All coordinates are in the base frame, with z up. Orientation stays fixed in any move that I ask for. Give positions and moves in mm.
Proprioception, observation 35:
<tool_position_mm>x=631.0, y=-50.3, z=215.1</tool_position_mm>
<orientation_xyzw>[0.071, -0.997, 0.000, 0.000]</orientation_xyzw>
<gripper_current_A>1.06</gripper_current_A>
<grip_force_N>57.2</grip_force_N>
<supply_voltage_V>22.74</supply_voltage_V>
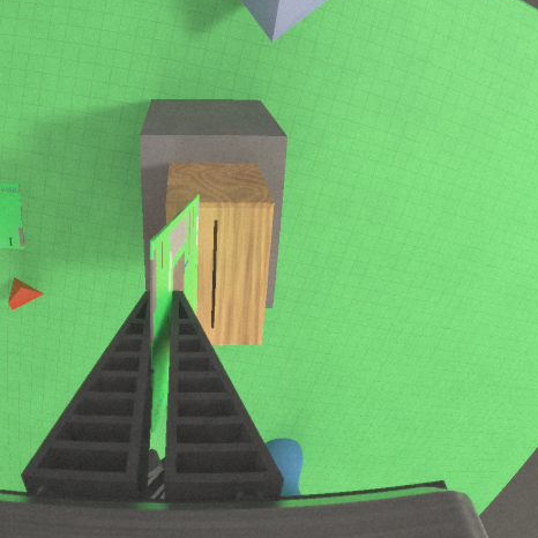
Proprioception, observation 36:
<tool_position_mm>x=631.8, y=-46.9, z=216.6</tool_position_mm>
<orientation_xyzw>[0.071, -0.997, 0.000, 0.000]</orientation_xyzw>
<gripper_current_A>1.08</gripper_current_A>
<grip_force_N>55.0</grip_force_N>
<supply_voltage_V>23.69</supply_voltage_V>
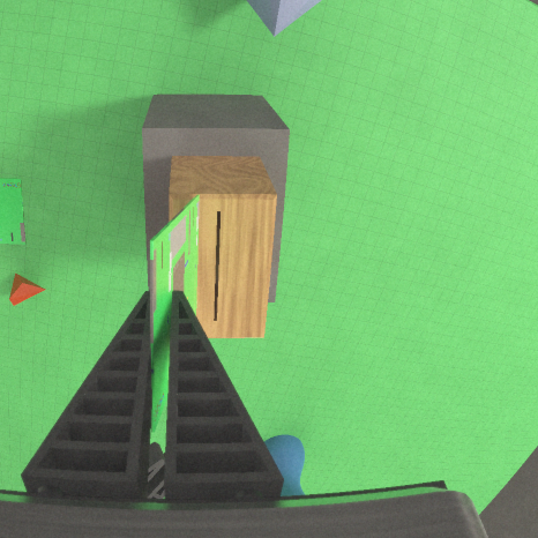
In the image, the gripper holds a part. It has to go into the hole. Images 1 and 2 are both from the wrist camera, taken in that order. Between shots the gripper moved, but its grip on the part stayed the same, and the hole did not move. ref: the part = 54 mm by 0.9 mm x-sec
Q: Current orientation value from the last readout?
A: [0.071, -0.997, 0.000, 0.000]
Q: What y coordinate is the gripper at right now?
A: -46.9
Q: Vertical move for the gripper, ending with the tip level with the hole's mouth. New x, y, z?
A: x=631.8, y=-46.9, z=208.8
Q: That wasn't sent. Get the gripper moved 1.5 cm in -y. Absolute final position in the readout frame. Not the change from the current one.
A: x=631.8, y=-61.9, z=216.6
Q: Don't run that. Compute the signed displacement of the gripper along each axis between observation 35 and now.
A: x=0.8, y=3.4, z=1.5
